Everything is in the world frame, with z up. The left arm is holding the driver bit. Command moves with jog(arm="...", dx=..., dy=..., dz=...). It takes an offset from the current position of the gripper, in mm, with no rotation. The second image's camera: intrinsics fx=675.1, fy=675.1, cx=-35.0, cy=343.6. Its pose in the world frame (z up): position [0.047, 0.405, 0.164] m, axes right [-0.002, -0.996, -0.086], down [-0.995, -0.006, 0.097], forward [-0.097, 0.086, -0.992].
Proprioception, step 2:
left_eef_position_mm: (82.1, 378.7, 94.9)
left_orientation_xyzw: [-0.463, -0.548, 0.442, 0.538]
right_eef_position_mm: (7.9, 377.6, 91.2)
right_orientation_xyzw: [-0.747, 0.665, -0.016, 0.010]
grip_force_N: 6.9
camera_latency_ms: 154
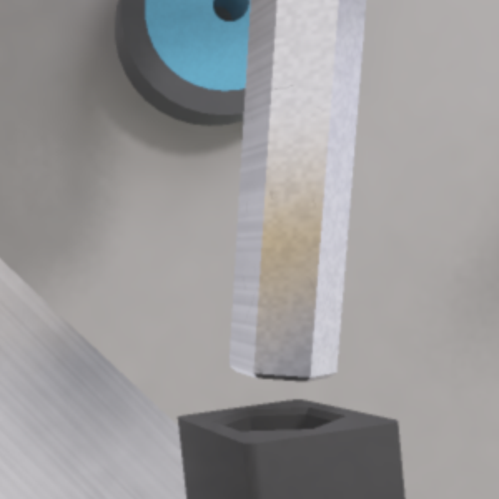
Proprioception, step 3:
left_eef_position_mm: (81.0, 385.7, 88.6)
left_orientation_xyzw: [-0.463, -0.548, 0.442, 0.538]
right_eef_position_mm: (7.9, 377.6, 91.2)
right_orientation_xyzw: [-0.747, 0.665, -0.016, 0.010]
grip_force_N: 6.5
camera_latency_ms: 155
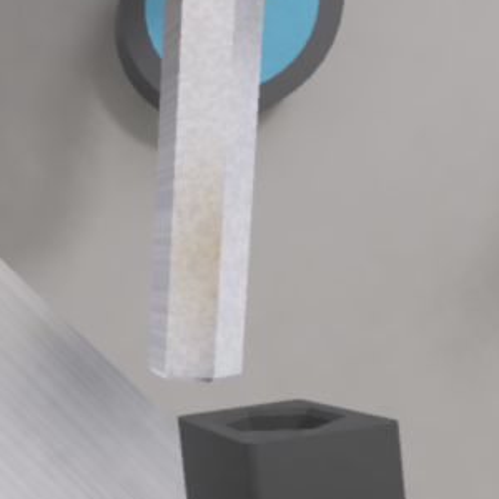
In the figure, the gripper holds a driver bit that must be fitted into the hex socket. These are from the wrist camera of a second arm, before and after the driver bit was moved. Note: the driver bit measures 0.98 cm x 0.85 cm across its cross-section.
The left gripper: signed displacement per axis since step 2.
(-1.1, 7.0, -6.3)
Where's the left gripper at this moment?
(81.0, 385.7, 88.6)
